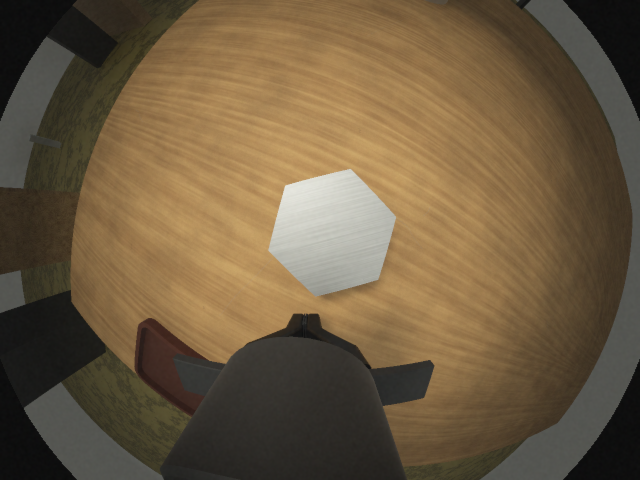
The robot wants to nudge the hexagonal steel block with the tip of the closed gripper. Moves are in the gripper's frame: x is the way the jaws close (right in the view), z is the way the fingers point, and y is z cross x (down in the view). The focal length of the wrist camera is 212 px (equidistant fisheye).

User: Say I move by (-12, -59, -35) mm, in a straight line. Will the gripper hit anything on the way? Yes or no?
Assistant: No

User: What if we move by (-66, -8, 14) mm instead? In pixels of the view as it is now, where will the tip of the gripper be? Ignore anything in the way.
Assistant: (226, 305)

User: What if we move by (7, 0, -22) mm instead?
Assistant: (315, 342)

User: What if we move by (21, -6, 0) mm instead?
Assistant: (335, 319)
